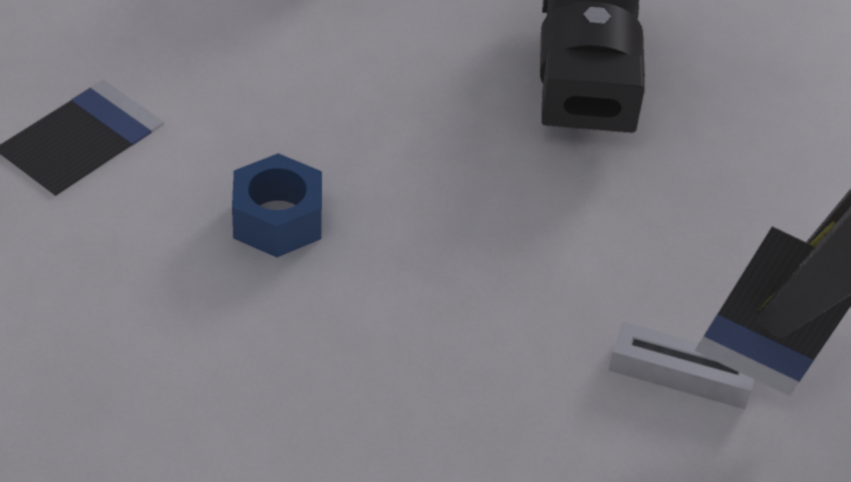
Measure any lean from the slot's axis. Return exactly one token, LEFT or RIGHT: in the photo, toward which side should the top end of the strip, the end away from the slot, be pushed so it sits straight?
LEFT
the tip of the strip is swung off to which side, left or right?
left
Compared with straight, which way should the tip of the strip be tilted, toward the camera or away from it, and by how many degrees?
Away from the camera, 16°
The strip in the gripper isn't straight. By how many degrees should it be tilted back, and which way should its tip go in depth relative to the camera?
16°, tip away from the camera
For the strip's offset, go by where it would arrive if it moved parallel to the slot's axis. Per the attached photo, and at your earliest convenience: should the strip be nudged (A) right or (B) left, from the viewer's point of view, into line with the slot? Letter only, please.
B
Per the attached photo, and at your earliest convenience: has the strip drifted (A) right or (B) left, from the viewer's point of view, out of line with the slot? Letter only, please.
A
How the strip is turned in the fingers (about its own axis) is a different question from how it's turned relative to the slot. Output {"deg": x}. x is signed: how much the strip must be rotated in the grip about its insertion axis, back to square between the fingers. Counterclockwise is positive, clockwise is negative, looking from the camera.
{"deg": -14}
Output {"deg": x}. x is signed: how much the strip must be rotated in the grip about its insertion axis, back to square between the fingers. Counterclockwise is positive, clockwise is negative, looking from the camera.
{"deg": -14}
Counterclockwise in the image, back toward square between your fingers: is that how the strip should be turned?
No
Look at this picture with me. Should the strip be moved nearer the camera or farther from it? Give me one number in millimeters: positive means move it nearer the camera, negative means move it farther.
-2 mm
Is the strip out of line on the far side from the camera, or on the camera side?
On the camera side, 2 mm.
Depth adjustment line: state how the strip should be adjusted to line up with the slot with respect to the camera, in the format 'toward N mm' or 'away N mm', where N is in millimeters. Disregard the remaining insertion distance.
away 2 mm
